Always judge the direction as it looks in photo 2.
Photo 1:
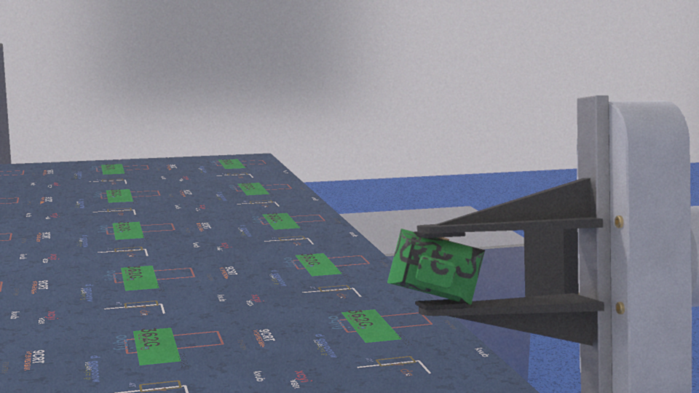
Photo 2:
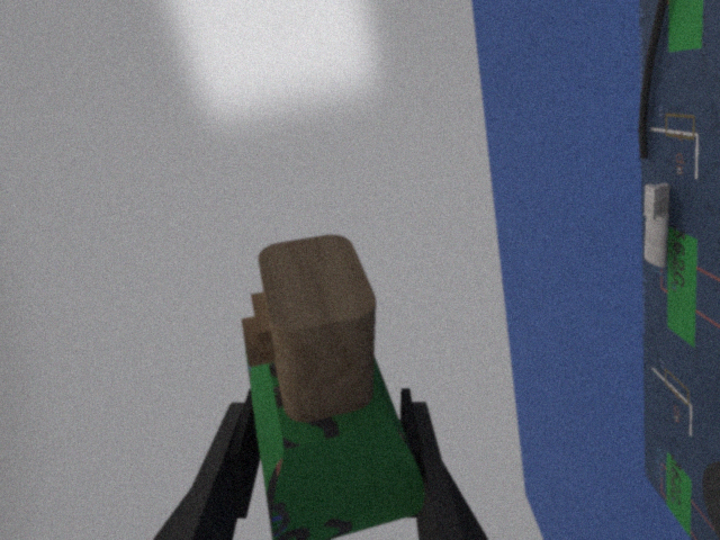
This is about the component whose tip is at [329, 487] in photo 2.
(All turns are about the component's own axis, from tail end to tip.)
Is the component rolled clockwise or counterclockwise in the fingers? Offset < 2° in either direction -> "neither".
counterclockwise
